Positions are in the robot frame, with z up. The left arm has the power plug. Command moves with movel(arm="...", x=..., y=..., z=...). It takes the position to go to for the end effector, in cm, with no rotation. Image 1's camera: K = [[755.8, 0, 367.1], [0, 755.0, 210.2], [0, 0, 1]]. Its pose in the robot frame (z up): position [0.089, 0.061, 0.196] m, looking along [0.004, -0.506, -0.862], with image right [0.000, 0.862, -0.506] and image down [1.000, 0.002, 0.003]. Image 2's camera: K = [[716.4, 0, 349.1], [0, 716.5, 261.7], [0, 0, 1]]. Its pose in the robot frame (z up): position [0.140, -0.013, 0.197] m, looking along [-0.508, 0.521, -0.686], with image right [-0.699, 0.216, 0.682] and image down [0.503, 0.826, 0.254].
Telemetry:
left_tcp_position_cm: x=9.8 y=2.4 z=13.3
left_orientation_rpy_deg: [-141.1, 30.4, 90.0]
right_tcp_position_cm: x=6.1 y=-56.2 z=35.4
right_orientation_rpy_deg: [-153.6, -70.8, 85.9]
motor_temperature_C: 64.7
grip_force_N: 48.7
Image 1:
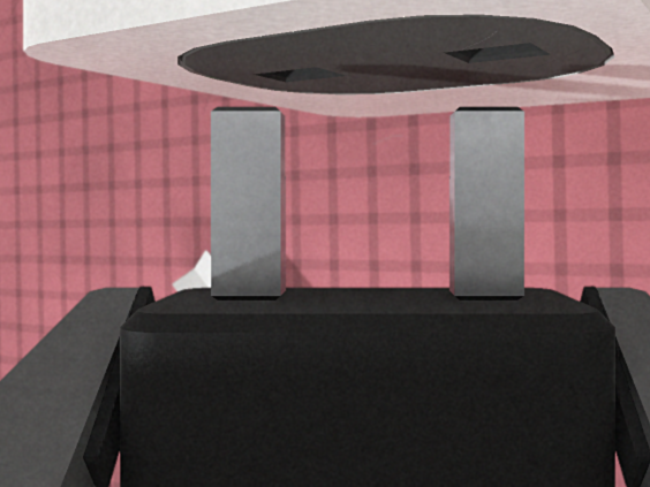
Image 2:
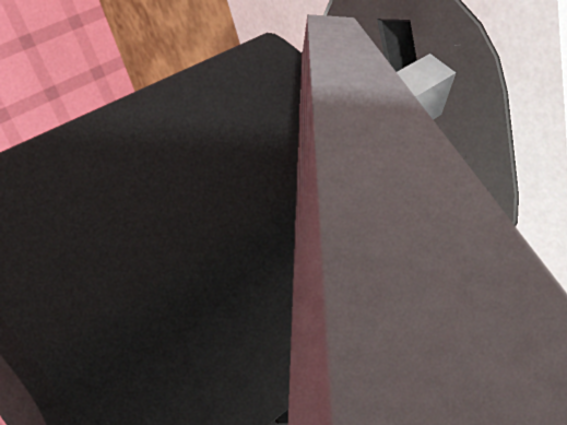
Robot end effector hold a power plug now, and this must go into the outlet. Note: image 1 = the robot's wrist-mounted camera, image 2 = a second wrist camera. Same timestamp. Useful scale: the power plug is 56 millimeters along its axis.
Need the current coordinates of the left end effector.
x=9.8 y=2.4 z=13.3
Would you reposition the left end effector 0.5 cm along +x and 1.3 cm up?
movel(arm="left", x=10.3, y=2.4, z=14.6)
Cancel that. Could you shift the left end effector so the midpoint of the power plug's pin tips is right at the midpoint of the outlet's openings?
movel(arm="left", x=9.3, y=2.4, z=12.8)
